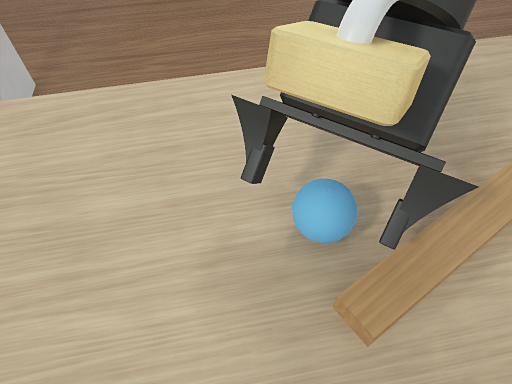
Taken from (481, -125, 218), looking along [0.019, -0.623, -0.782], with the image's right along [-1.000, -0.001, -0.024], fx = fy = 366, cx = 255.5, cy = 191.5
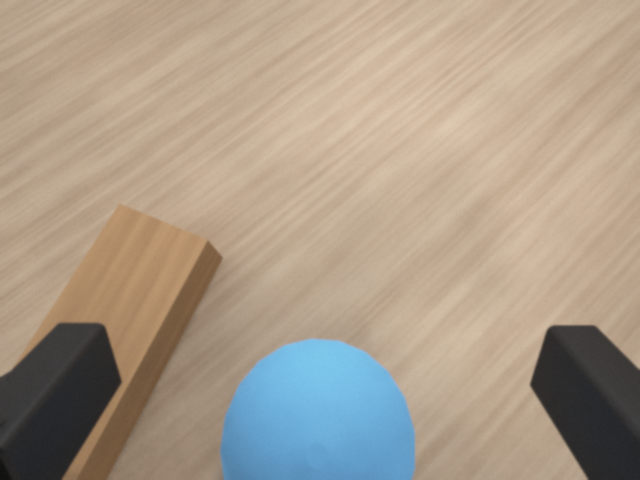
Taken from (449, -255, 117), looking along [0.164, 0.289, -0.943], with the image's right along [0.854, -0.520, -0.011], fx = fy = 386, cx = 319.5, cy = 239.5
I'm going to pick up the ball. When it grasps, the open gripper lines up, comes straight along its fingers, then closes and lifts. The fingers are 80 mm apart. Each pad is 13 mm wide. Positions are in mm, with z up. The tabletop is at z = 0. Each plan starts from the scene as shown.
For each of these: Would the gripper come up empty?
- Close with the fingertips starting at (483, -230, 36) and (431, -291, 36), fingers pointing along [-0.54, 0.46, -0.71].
Yes
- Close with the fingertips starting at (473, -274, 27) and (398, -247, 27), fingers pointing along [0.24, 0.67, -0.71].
No
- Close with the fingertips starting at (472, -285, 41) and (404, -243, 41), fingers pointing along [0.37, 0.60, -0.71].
Yes
